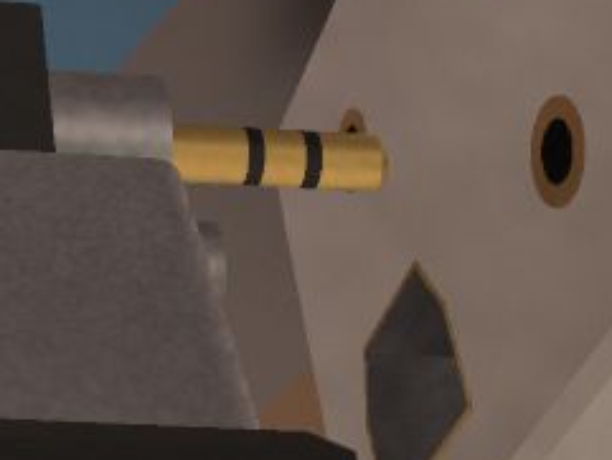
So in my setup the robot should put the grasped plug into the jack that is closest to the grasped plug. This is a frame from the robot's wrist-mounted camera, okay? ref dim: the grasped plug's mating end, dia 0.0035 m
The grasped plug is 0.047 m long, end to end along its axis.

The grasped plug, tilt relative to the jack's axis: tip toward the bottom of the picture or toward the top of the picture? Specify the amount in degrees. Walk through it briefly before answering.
Tip at (380, 163)
10 mm back along its center line: (219, 154)
If it were straight, that would be at (220, 152)
The difference has a component of 2.7 px toward the bottom of the picture
At about 16.58 px/mm, that's 2.7 / 16.58 = 0.2 mm
Its back end leans asin(0.2 / 10) = 1° that way, so its tip points toward the top of the picture
Answer: up, 1°
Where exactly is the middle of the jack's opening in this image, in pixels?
(557, 151)
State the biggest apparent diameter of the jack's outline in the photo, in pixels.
67 px
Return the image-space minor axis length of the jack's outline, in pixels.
32 px
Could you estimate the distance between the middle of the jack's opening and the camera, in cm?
11.2 cm
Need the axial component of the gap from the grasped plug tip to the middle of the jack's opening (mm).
10.9 mm
